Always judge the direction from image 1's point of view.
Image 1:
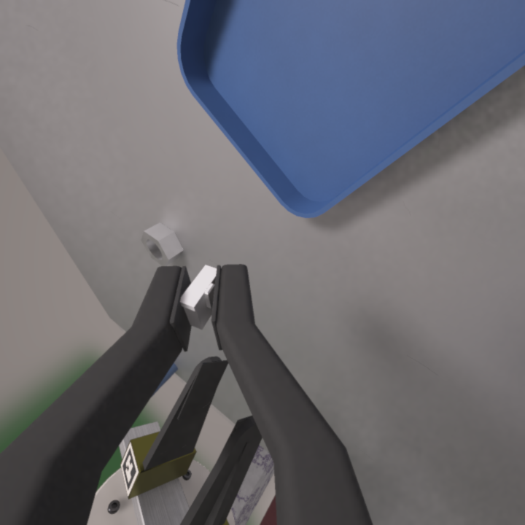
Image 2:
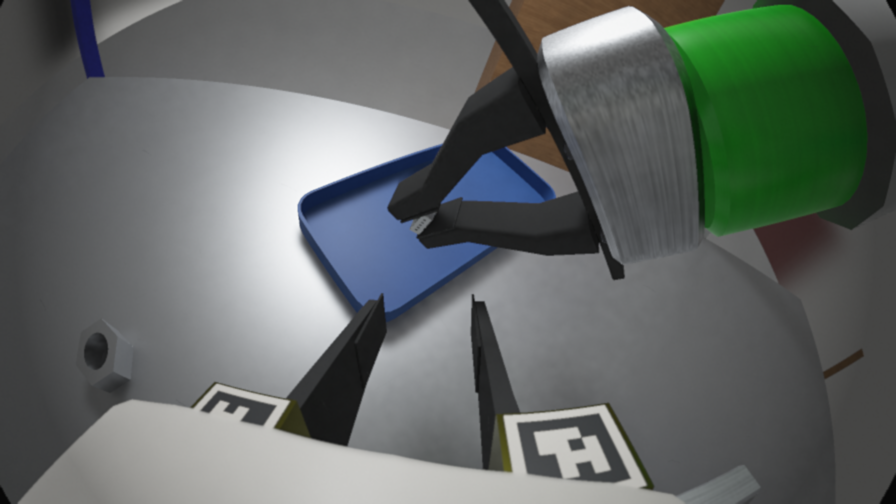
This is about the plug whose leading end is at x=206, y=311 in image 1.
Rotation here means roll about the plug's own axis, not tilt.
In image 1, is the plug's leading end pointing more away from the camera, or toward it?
away
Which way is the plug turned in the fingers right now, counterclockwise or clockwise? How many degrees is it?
clockwise, 24.7°
